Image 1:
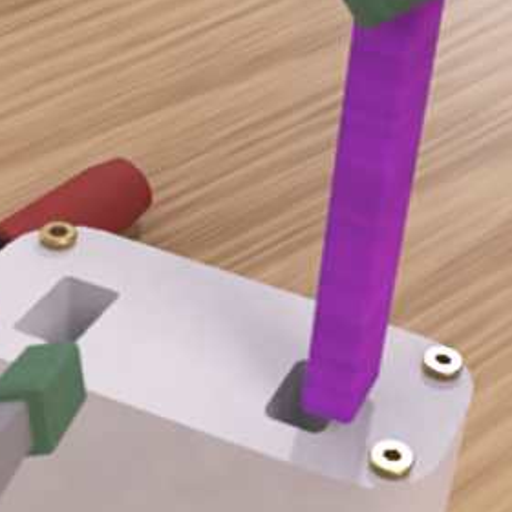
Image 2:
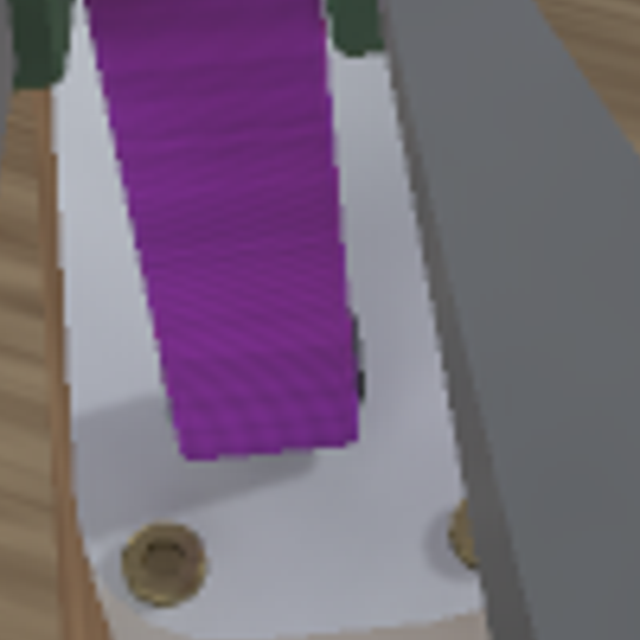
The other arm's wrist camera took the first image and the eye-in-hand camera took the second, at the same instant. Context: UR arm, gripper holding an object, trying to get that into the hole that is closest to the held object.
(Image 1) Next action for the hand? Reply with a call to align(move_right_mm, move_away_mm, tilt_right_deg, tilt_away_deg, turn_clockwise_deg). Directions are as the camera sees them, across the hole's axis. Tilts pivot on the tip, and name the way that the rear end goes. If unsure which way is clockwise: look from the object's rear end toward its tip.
align(-3.9, 1.0, 0, 0, 0)
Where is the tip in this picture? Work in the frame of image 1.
(340, 393)
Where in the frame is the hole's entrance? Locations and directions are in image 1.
(310, 395)
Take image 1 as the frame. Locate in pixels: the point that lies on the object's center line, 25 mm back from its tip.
(365, 231)
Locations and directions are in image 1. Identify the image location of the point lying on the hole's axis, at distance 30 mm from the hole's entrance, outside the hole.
(337, 199)
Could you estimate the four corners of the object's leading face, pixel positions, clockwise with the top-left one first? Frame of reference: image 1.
(335, 364), (374, 377), (346, 425), (305, 410)
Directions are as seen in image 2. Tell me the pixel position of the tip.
(266, 409)
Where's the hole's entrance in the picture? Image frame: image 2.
(261, 366)
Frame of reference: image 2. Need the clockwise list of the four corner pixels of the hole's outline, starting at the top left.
(156, 319), (355, 299), (367, 414), (165, 434)
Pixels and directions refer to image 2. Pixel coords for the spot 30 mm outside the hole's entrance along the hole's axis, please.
(229, 149)
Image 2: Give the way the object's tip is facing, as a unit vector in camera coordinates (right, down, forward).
[0.08, 0.61, 0.79]
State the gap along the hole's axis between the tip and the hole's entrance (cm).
0.2
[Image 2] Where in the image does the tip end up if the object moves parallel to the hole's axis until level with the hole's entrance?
(268, 420)
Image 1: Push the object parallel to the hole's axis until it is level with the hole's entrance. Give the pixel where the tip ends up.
(338, 404)
